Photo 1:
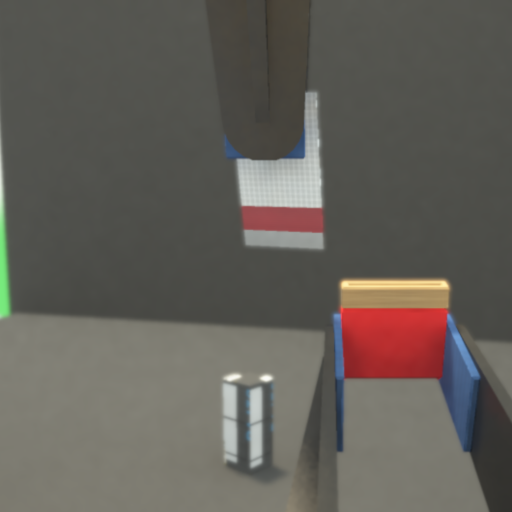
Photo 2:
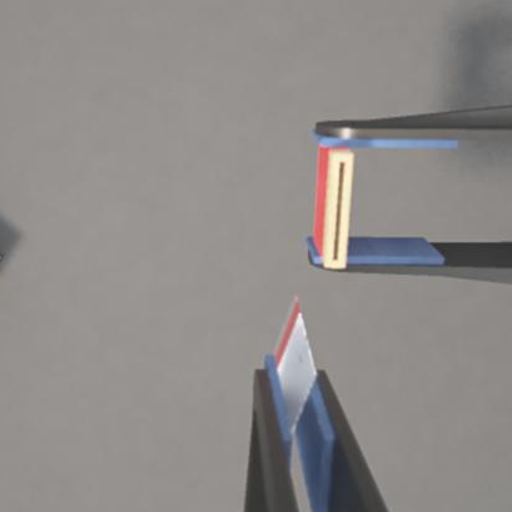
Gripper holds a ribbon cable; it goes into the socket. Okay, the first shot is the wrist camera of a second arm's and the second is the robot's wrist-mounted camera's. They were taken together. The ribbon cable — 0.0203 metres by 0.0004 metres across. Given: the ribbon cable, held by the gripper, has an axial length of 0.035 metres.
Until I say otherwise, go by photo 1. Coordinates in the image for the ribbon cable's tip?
(284, 246)
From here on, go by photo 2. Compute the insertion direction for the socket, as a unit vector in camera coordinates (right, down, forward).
[0.03, -0.36, 0.93]
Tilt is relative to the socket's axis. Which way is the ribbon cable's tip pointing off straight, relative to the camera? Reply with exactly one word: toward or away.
toward
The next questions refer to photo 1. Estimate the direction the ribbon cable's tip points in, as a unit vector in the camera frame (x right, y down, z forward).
[0.04, 0.93, 0.37]
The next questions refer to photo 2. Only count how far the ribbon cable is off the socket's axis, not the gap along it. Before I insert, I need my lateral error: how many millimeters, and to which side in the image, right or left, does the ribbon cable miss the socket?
19.8 mm, left
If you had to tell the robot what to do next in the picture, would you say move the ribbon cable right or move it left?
I'd say move it right.
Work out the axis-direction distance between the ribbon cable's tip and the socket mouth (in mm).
5.2
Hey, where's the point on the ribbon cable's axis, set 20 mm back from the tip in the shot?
(287, 381)
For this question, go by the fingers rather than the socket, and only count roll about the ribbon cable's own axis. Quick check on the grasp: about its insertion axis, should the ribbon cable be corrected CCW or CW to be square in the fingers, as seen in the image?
CCW
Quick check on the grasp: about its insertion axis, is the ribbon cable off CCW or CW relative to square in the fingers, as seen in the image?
CW
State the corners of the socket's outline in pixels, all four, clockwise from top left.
(340, 161), (345, 161), (338, 260), (333, 260)
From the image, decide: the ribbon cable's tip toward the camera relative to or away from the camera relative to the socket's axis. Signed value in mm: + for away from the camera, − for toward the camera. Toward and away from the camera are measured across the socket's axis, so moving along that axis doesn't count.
+20.3
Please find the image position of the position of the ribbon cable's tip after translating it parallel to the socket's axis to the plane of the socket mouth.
(278, 327)
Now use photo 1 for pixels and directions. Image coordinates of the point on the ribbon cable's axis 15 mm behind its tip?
(279, 185)
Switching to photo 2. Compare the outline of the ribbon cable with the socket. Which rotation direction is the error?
Clockwise
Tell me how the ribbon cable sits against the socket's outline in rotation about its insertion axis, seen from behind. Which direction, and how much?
Clockwise, 17 degrees
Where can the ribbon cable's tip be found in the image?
(279, 336)
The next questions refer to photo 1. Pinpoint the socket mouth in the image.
(394, 284)
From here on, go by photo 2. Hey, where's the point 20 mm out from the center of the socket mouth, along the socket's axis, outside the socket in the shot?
(354, 237)
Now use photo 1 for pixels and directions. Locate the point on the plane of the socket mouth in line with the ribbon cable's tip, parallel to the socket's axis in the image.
(284, 267)
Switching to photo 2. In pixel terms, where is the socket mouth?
(339, 212)
